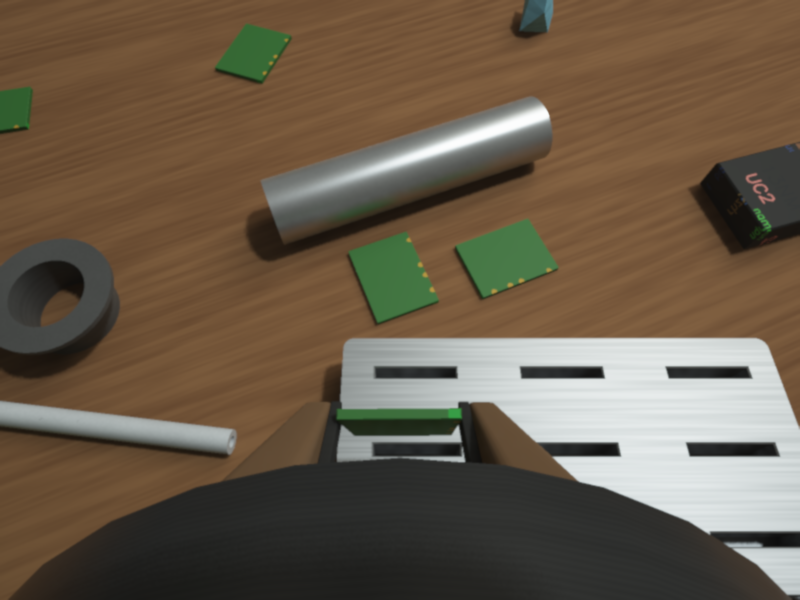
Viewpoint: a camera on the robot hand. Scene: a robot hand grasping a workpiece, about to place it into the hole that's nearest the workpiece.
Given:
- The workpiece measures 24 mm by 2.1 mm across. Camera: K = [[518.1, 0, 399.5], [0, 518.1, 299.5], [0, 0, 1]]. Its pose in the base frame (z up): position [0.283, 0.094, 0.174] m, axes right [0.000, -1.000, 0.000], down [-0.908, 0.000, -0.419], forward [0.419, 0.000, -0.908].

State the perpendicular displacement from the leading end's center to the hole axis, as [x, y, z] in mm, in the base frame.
[1.0, -4.1, -0.1]
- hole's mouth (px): (416, 449)
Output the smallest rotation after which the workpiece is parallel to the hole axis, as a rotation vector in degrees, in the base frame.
[2, 9, 0]
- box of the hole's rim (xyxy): [372, 443, 460, 455]
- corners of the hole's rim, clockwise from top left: (373, 443), (460, 443), (460, 455), (372, 455)
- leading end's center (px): (402, 431)
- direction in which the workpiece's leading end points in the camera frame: [0.03, 0.34, 0.94]
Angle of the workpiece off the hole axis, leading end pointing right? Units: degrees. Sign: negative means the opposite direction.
2
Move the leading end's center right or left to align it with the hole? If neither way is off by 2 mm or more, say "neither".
right
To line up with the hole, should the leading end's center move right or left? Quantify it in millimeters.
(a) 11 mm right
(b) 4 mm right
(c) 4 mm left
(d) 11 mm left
b
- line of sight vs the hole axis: 13 degrees
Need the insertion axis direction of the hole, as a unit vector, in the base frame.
[-0.08, 0.00, -1.00]
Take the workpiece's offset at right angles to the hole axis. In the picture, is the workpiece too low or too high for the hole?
It's too low in the picture.
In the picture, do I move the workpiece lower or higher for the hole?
Move it higher in the picture.
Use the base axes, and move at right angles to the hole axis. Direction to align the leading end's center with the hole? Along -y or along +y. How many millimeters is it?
4 mm -y
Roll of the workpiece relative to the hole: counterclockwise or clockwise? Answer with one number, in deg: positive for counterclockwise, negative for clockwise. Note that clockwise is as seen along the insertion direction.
0
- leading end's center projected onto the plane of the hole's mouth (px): (402, 453)
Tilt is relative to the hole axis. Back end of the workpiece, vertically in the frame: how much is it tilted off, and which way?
9°, down
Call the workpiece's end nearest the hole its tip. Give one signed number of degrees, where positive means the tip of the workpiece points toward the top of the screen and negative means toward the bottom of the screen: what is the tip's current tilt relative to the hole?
9
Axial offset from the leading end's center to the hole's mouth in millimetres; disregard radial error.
Unclear when looking along the axis: roughly 17 to 34 mm. A look from the side would help.
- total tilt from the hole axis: 9 degrees
